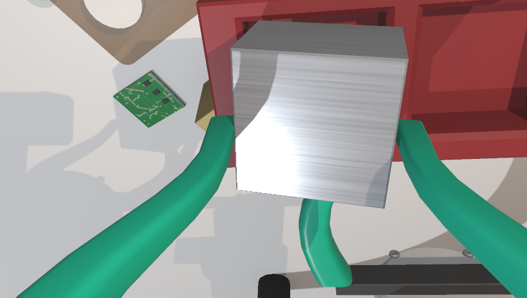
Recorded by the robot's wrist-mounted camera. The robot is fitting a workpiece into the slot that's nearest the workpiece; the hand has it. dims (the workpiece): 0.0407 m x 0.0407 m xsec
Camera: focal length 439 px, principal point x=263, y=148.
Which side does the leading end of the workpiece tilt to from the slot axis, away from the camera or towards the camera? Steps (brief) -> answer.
Leading end at x=324, y=89
30 mm back along its center line: x=311, y=133
If it were straight, that would be at x=330, y=141
The difference has a component of 9.4 px towards the camera
At about 3.38 px/mm, that's 9.4 / 3.38 = 2.8 mm
Its back end leans asin(2.8 / 30) = 5° that way, so its leading end points away from the camera
Answer: Away
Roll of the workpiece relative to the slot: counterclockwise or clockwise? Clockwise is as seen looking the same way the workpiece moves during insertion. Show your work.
Across its leading end, its midline runs from x=261, y=85 to x=390, y=95
Matched to the slot, that would run from x=261, y=89 to x=391, y=90
So it's rolled about 4° clockwise
Answer: Clockwise
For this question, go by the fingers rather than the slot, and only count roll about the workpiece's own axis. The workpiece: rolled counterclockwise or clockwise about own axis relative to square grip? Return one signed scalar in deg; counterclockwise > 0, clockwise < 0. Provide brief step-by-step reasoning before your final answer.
Across its leading end, its midline runs from x=261, y=85 to x=390, y=95
Square in the fingers, that would run from x=261, y=85 to x=390, y=94
So it's rolled about 0°
Answer: 0
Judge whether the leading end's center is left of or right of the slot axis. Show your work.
Leading end at x=324, y=89, slot at x=315, y=85
Gap along the axis ≈ 4.8 mm
Pushed straight in, it lands at x=323, y=83
Its miss has a component of 8.3 px right
Scale that way ≈ 3.17 px/mm
Offset = 8.3 / 3.17 = 2.6 mm
Answer: Right
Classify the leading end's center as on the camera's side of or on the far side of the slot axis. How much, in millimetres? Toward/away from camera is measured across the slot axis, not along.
Camera's side, 0.4 mm
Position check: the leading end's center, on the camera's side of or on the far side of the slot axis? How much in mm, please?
Camera's side, 0.4 mm
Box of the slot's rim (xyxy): [241, 13, 387, 144]
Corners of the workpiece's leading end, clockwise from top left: x=261, y=21, x=400, y=28, x=382, y=152, x=261, y=140
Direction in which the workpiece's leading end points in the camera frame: [0.22, -0.48, 0.85]
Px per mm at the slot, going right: 3.2
